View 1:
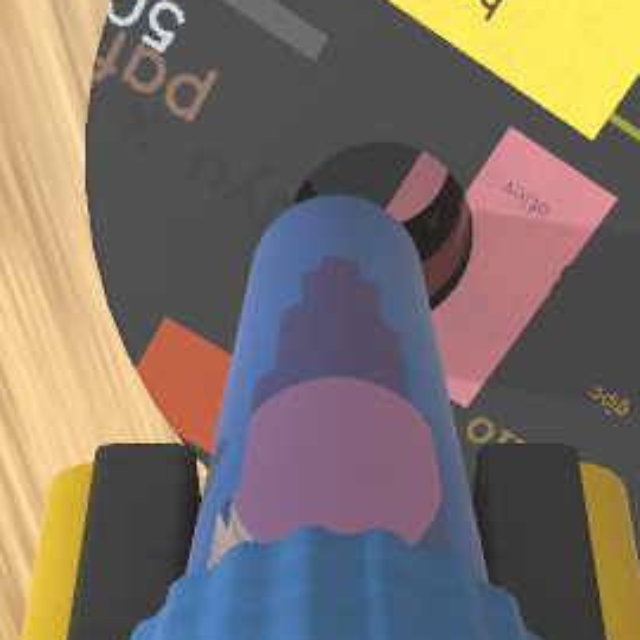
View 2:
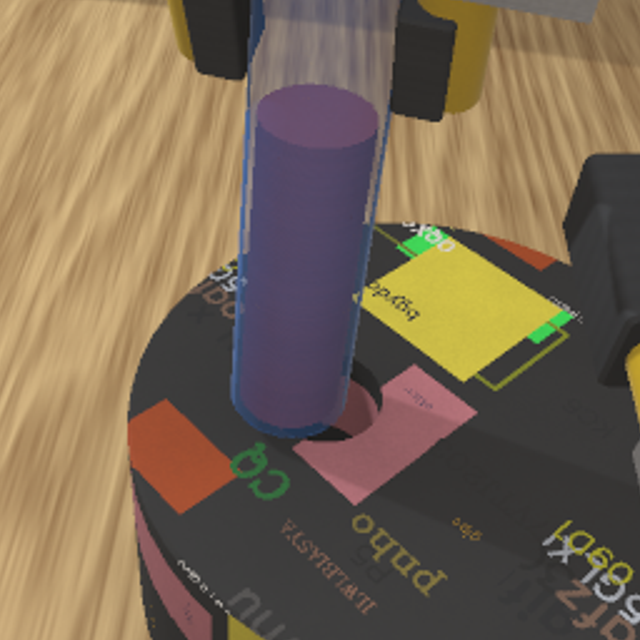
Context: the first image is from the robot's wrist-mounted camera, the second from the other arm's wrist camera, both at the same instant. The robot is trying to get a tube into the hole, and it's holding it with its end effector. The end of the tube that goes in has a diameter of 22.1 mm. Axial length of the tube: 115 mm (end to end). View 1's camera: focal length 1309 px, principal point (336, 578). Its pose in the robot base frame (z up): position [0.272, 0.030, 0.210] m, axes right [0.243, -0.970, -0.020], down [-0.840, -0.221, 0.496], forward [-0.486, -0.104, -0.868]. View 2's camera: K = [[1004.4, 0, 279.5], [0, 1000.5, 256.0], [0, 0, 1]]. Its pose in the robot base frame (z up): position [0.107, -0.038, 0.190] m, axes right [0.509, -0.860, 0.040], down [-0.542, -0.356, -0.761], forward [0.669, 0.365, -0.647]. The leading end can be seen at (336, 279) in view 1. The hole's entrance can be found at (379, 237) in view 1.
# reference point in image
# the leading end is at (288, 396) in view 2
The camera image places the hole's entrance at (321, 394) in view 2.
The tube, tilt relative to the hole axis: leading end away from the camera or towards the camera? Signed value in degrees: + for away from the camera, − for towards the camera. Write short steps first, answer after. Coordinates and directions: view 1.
If it were straight, the tube would be seen about 17° from end-on
It's seen about 16° from end-on
Its back end leans 17 - 16 = 1° towards the camera, so its leading end points away from the camera
So: 1
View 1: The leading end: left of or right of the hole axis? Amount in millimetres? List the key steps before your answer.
Leading end at (336, 279), hole at (379, 237)
Gap along the axis ≈ 2.5 mm
Pushed straight in, it lands at (336, 274)
Its miss has a component of 42.2 px left
Scale that way ≈ 7.67 px/mm
Offset = 42.2 / 7.67 = 5.5 mm
So: 5.5 mm left
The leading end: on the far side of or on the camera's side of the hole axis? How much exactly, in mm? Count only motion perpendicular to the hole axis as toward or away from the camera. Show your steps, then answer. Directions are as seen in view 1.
View 1: leading end at (336, 279), hole at (379, 237)
View 2: leading end at (288, 396), hole at (321, 394)
Let g be the gap along the axis, d the offset away from view 1's camera, and s the offset to the right in view 1
s ≈ -5.5 mm
In view 1 it looks 5.1 mm out along the axis: 0.26 g + 0.96 d + 0.06 s = 5.1
In view 2 it looks -1.2 mm out along the axis: 0.67 g - 0.73 d - 0.14 s = -1.2
Solving: g = 2.5 mm, d = 5.0 mm
So: 5.0 mm to the far side
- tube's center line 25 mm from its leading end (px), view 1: (336, 340)
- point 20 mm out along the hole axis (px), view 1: (381, 284)
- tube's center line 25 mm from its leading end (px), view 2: (298, 300)
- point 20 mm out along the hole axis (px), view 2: (328, 321)
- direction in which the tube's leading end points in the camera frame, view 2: [-0.07, 0.77, 0.63]
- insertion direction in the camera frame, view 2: [-0.04, 0.76, 0.65]
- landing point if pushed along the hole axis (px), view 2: (287, 405)
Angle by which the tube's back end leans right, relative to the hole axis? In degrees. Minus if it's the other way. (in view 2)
1
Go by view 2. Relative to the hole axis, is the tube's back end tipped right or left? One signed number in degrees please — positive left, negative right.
-1
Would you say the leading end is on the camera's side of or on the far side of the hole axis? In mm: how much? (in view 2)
3.6 mm to the camera's side
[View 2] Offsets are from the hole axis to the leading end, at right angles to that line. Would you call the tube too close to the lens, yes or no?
Yes
